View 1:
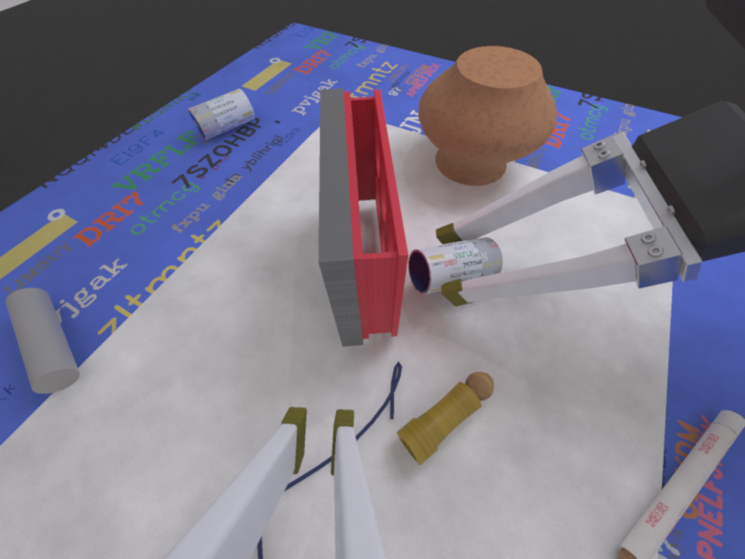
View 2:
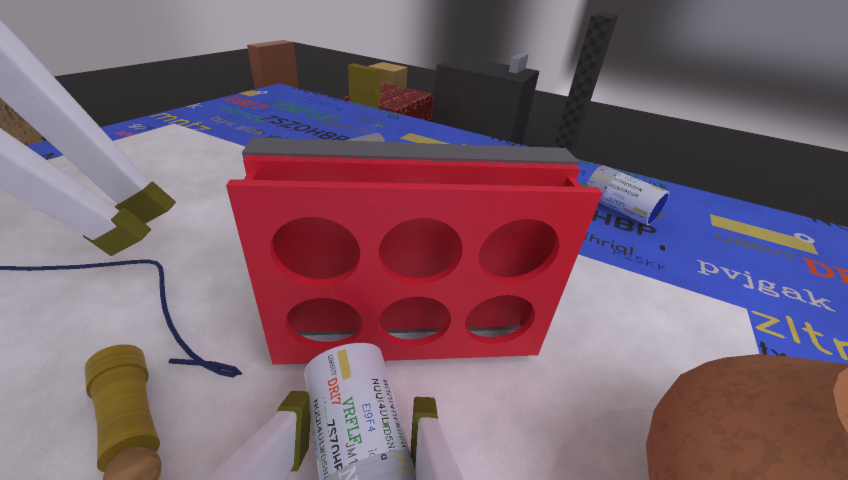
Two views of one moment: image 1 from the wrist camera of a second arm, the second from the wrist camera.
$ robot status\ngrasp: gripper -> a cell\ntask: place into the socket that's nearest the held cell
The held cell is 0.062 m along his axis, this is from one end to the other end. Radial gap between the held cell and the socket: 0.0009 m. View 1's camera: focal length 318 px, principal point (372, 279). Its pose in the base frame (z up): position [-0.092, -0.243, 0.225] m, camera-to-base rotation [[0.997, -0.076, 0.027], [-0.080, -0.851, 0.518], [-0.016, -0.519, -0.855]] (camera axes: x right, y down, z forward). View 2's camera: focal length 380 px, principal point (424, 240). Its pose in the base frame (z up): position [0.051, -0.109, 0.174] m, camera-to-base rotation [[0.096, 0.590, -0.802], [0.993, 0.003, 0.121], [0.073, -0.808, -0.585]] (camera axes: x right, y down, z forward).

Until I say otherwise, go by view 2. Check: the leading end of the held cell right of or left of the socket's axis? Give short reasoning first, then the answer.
Tip at (343, 362), socket at (324, 324)
Gap along the axis ≈ 18.5 mm
Pushed straight in, it lands at (346, 329)
Its miss has a component of 22.5 px right
Scale that way ≈ 2.19 px/mm
Offset = 22.5 / 2.19 = 10.3 mm
=> Right
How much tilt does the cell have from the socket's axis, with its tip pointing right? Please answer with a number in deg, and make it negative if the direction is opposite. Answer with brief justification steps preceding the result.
Tip at (343, 362)
30 mm back along its center line: (359, 434)
If it were straight, that would be at (337, 431)
The difference has a component of 22.4 px right
At about 2.7 px/mm, that's 22.4 / 2.7 = 8.3 mm
Its tail end leans asin(8.3 / 30) = 16° that way, so its tip points left
=> -16
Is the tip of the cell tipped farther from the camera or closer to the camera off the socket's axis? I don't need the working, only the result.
Closer
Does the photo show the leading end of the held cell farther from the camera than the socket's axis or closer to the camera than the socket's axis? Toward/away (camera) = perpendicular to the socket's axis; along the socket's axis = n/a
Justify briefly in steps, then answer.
View 2: tip at (343, 362), socket at (324, 324)
View 1: tip at (418, 272), socket at (394, 283)
Let g be the gap along the axis, d the offset away from view 2's camera, and s the offset to the right in view 2
s ≈ 10.2 mm
In view 2 it looks 14.9 mm out along the axis: 0.75 g + 0.66 d - 0.02 s = 14.9
In view 1 it looks 17.6 mm out along the axis: 1.0 g - 0.08 d - 0.06 s = 17.6
Solving: g = 18.4 mm, d = 2.0 mm
=> Farther
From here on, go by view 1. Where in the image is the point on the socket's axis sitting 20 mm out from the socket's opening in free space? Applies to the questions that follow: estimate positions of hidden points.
(423, 281)
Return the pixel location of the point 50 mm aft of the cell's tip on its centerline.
(476, 260)
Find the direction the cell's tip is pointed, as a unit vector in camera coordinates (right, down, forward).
[-0.93, 0.18, -0.33]
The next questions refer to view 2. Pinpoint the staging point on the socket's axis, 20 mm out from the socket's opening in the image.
(319, 361)
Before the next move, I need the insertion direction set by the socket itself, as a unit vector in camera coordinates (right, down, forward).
[-0.10, -0.59, 0.80]
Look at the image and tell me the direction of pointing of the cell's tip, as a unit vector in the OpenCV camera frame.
[-0.33, -0.72, 0.61]
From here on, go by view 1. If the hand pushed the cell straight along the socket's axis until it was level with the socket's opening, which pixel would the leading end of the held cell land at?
(392, 274)
